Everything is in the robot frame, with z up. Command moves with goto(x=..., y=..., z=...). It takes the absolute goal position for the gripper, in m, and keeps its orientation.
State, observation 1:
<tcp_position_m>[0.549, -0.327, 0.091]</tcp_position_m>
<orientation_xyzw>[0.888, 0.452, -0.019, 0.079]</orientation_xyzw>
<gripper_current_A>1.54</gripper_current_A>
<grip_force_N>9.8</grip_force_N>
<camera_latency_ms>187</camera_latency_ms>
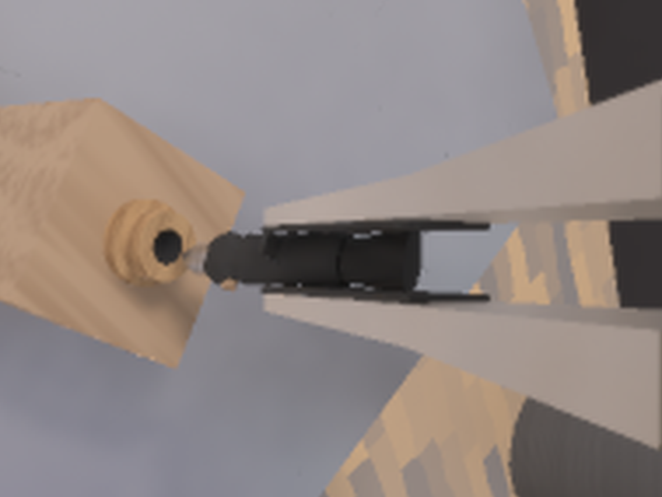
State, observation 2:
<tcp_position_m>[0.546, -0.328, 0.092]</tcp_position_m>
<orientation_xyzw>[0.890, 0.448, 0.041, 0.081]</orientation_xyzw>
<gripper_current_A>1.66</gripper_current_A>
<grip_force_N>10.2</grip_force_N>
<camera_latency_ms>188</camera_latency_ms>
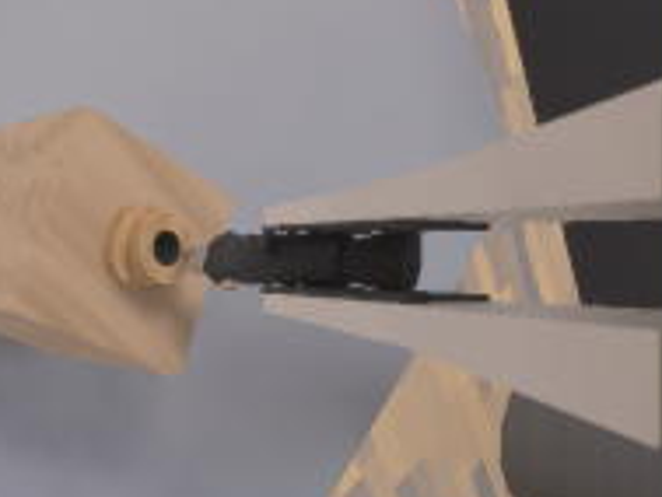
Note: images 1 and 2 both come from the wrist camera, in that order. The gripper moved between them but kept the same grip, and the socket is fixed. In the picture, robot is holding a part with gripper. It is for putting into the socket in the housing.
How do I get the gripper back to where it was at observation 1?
goto(x=0.549, y=-0.327, z=0.091)
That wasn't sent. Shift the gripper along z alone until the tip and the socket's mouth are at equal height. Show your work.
Now at [0.546, -0.328, 0.092]
Move by [0.000, 0.000, -0.003]
x: 0.546 + 0.000 = 0.546
y: -0.328 + 0.000 = -0.328
z: 0.092 - 0.003 = 0.089
Answer: goto(x=0.546, y=-0.328, z=0.089)
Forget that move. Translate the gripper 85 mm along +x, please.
goto(x=0.631, y=-0.328, z=0.092)
